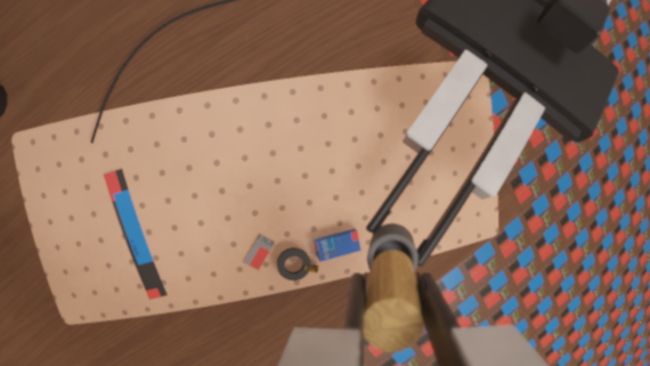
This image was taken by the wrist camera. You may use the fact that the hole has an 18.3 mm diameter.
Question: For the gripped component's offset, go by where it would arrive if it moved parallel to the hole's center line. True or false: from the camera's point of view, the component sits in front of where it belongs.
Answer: False
